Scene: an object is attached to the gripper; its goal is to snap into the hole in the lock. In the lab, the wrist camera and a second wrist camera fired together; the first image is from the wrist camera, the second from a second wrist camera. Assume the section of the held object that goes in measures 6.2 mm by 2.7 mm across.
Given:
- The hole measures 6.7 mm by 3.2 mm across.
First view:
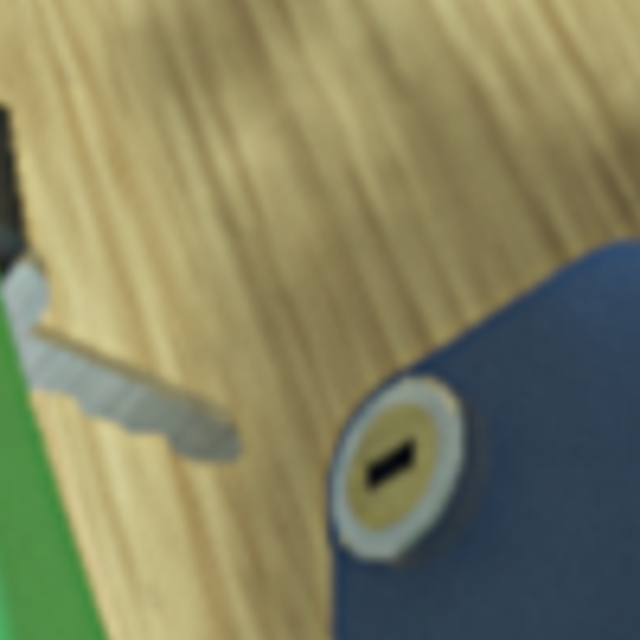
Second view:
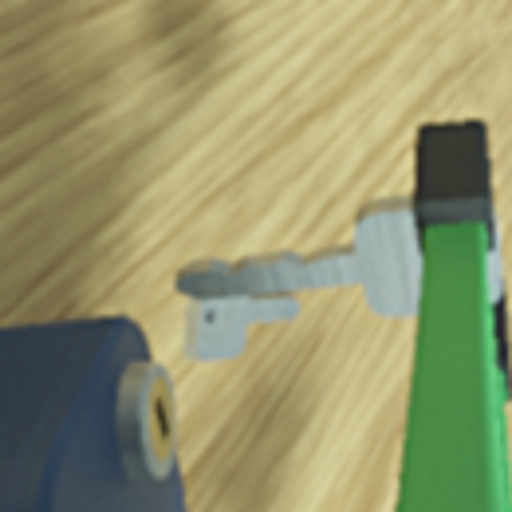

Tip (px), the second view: [176, 281]
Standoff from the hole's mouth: 4 mm
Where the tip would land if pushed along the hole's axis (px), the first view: [266, 461]
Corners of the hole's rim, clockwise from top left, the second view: [159, 393], [168, 430], [163, 443], [154, 406]
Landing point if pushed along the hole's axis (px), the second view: [150, 284]
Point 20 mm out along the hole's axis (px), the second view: [297, 403]
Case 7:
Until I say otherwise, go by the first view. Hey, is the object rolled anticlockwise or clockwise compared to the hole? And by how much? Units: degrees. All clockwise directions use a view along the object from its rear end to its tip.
Anticlockwise, 14.2°
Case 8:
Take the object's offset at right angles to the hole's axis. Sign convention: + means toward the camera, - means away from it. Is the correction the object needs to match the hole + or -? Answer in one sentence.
The correction is +.
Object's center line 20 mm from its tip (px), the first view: [70, 373]
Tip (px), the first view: [235, 447]
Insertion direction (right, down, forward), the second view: [-0.99, 0.10, -0.05]
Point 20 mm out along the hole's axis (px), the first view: [213, 383]
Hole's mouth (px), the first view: [391, 465]
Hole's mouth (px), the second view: [161, 418]
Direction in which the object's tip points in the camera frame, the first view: [0.86, 0.42, 0.30]
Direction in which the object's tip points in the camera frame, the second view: [-0.99, 0.10, -0.05]
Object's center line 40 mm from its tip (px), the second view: [443, 253]
